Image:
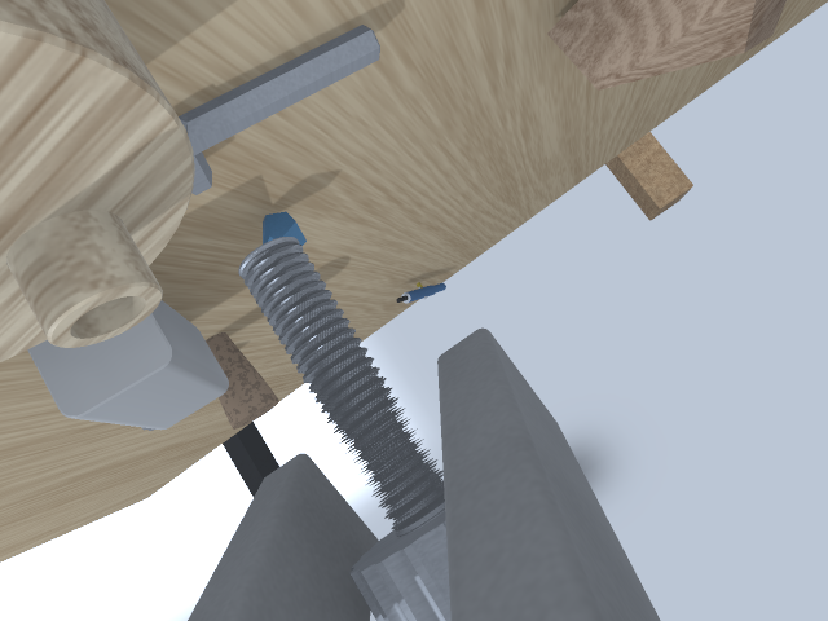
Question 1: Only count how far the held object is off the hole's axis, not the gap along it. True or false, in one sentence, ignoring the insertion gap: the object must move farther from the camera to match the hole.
True, it must move farther from the camera.
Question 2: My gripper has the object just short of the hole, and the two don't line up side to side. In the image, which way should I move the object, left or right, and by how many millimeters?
Left, 23.2 mm
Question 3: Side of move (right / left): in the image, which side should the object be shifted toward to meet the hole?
Left
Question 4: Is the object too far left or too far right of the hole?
right
